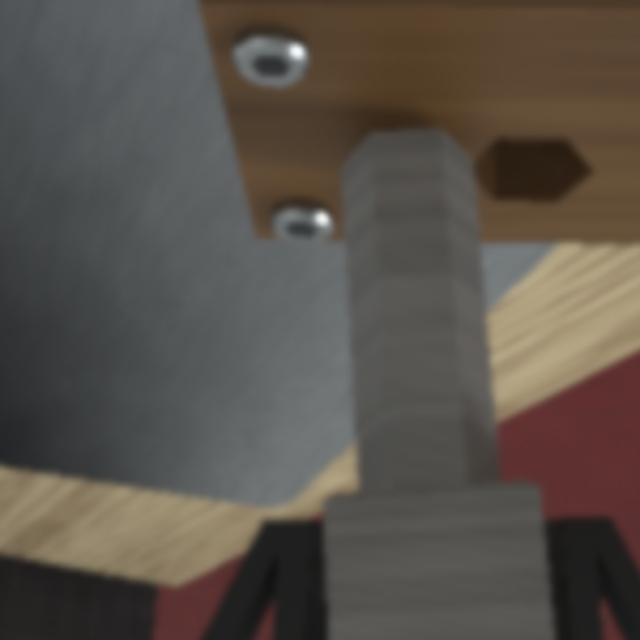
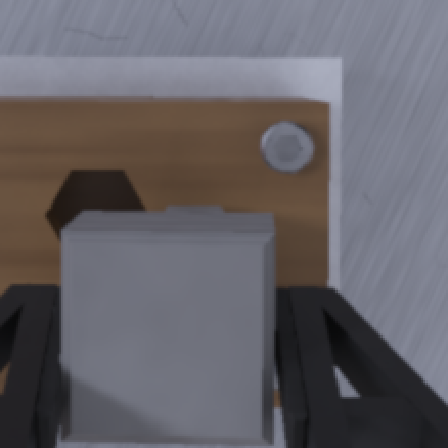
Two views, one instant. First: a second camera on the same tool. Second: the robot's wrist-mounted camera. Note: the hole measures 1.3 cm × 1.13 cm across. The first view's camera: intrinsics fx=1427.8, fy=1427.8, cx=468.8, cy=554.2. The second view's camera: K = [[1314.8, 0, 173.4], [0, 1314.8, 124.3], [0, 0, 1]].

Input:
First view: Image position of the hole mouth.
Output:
[529, 170]
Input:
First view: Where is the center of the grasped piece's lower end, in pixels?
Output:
[407, 164]
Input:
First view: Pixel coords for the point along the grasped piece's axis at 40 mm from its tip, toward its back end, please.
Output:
[435, 560]
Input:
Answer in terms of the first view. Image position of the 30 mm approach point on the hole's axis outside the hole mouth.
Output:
[530, 452]
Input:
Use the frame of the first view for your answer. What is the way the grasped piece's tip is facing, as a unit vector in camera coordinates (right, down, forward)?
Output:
[-0.07, -0.95, 0.31]
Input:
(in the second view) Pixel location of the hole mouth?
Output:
[97, 215]
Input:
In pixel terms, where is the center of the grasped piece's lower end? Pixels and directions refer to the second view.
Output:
[194, 250]
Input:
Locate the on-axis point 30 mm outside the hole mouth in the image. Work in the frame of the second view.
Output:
[86, 248]
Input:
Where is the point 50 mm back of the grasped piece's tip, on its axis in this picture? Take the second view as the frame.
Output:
[168, 334]
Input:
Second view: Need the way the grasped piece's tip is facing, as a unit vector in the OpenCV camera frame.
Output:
[0.06, -0.05, 1.00]
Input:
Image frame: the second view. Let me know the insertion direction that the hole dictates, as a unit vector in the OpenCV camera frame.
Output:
[-0.02, -0.04, 1.00]
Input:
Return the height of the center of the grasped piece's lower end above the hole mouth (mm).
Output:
2.1 mm
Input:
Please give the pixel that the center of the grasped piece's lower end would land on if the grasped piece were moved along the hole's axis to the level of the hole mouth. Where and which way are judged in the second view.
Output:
[193, 247]
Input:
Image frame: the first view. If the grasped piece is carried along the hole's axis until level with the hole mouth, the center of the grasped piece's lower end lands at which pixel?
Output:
[407, 145]
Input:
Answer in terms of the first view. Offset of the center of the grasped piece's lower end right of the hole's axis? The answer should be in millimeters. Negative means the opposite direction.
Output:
-11.9
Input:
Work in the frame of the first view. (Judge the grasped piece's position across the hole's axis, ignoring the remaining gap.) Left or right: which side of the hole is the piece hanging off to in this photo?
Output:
left
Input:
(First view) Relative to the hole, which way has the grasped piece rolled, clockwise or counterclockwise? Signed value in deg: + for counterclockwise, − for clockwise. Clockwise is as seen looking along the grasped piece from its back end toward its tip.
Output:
0.0
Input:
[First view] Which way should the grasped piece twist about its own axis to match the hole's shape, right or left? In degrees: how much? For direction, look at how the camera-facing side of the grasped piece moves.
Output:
0.0°
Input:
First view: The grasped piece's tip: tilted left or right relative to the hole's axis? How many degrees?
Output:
left, 4.7°
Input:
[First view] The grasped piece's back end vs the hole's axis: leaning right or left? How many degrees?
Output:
right, 4.7°
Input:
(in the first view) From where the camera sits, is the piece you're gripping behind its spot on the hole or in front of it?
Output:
In front
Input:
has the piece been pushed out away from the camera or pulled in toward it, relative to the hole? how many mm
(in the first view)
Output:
pulled in toward the camera, 4.1 mm
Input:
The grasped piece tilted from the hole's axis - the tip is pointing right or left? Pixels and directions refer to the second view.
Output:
right
